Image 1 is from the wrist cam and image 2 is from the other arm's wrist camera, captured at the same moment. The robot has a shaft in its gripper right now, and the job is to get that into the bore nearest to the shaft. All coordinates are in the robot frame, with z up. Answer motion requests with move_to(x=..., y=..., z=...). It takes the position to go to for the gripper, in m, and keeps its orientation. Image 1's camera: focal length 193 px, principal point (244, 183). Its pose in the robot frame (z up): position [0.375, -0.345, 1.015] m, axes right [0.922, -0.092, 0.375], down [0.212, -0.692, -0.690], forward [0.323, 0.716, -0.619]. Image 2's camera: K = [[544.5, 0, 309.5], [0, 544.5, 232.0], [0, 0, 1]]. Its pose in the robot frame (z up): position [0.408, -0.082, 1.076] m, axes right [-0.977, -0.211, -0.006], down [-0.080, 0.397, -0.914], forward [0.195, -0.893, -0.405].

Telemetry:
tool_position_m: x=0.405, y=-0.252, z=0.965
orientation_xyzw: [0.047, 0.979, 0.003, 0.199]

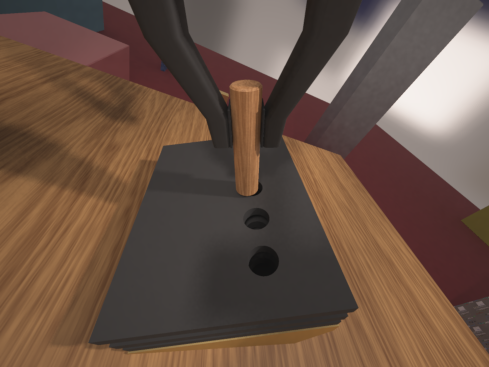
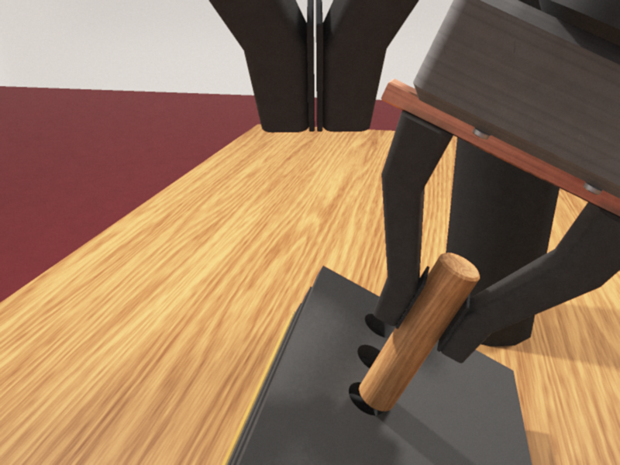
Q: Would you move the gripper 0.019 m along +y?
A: move_to(x=0.405, y=-0.233, z=0.965)
